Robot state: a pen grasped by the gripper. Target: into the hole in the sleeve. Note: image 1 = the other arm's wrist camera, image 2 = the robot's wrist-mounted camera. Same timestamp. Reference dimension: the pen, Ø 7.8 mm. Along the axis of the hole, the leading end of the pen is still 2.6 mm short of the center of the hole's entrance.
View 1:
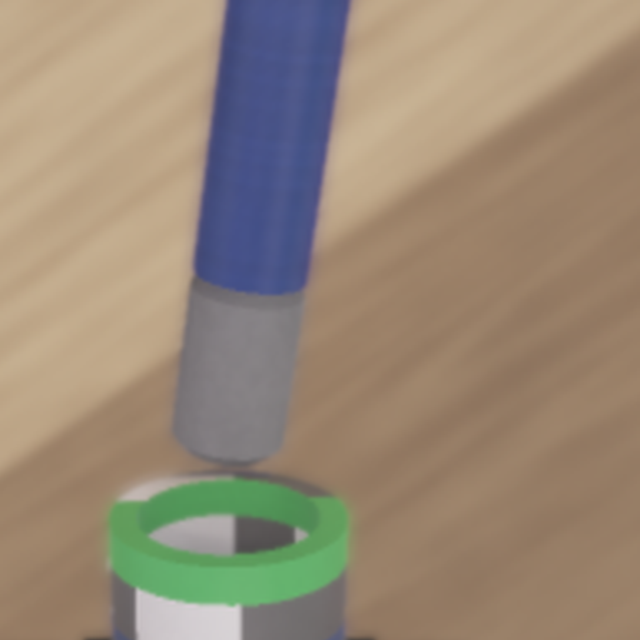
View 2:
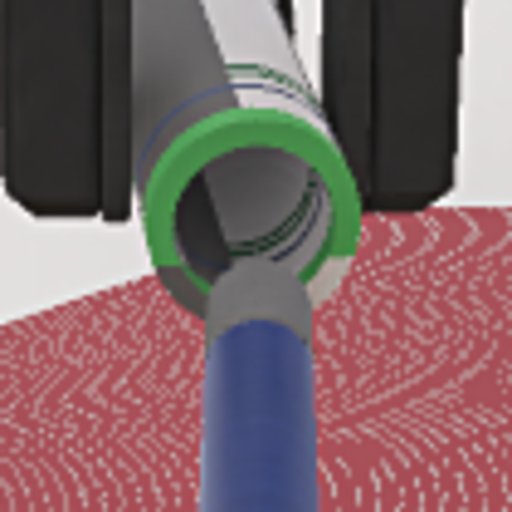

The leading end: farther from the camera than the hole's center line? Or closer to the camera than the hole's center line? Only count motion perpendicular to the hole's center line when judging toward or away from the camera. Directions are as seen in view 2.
Farther
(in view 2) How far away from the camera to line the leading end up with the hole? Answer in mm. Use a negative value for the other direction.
-5
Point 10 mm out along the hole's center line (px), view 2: (272, 278)
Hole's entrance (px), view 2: (254, 226)
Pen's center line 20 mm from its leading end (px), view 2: (258, 416)
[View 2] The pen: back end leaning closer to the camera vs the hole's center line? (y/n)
Yes
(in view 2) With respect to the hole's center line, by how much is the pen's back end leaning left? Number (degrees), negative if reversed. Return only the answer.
7
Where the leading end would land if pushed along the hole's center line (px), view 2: (254, 292)
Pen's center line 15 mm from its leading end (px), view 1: (255, 236)
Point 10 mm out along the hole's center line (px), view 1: (227, 372)
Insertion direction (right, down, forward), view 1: [0.00, 0.90, 0.44]
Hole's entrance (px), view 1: (228, 515)
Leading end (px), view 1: (225, 450)
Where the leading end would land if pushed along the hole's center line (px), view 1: (225, 485)
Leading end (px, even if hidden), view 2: (259, 306)
